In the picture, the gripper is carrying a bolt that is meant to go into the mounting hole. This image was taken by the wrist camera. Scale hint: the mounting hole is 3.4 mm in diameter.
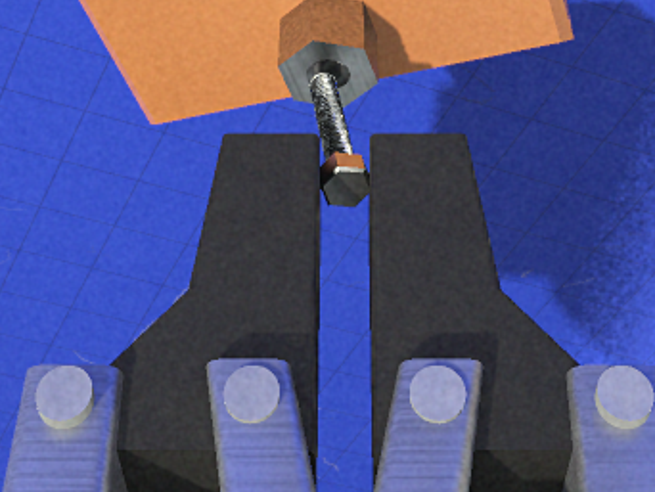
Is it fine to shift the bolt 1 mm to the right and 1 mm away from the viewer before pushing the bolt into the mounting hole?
Not yet. That move goes the wrong way. Swing the bolt's tail end 8 deg to the left and 14 deg away from the viewer, pivoting on its tip. Move the bolt 1 mm to the right and 1 mm toward the viewer. Then slide it straight in.
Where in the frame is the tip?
[322, 83]
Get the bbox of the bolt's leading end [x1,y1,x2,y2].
[309, 72, 336, 95]
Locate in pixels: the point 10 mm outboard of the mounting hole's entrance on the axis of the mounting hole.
[327, 147]
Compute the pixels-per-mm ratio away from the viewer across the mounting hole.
6.3
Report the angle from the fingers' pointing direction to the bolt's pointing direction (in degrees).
21 deg
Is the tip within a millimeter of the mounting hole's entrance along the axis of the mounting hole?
Yes
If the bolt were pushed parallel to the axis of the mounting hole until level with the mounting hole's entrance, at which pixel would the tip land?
[322, 80]
